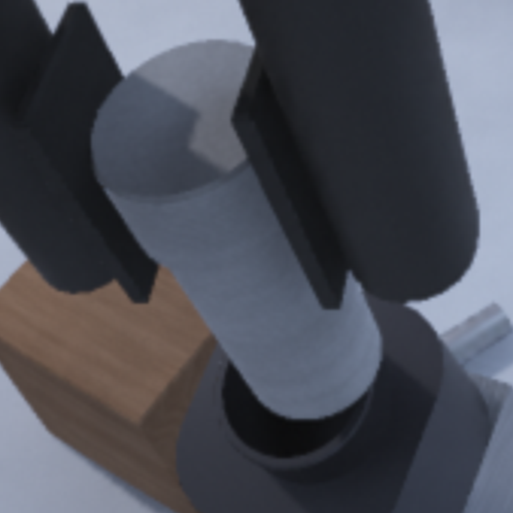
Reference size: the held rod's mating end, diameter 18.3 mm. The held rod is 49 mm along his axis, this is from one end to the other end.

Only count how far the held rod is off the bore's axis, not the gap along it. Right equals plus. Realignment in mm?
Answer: -6 mm
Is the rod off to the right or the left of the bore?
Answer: It's off to the right.
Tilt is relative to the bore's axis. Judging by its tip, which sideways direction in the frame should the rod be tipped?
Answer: Right
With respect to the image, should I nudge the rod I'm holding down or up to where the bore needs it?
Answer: down
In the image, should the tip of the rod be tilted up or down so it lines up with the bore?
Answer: up
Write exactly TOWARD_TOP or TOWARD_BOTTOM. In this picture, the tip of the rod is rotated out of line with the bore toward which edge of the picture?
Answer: TOWARD_BOTTOM
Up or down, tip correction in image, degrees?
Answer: Up 9°
